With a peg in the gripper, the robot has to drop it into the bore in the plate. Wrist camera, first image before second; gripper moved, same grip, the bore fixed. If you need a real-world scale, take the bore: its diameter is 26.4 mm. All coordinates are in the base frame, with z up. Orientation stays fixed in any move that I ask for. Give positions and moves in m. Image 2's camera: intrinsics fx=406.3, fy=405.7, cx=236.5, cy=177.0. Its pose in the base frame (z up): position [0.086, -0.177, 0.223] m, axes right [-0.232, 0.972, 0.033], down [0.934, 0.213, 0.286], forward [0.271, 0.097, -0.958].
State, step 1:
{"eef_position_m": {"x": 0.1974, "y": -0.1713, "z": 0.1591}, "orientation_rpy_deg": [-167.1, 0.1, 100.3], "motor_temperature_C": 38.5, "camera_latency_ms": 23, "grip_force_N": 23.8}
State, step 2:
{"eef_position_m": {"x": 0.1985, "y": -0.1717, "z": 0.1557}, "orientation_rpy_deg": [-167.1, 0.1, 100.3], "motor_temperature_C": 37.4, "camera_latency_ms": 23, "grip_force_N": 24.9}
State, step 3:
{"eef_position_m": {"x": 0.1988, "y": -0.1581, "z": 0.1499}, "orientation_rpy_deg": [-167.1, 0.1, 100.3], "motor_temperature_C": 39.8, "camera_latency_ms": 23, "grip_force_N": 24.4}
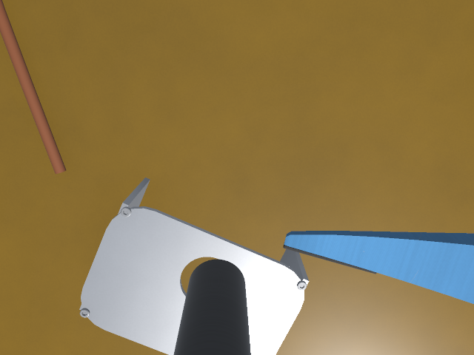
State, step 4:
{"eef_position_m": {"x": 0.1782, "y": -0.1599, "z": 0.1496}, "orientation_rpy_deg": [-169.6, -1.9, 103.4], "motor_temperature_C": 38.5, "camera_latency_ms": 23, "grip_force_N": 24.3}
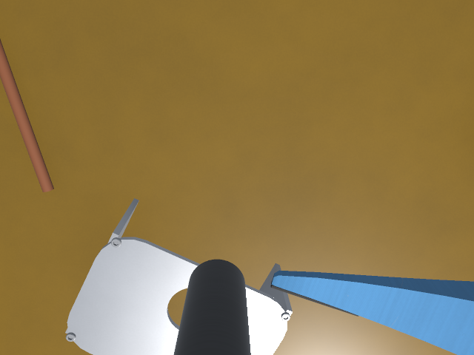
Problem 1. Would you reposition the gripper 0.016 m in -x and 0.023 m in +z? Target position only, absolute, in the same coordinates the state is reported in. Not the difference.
{"x": 0.1622, "y": -0.1599, "z": 0.1726}
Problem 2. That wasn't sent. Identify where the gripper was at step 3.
{"x": 0.1988, "y": -0.1581, "z": 0.1499}
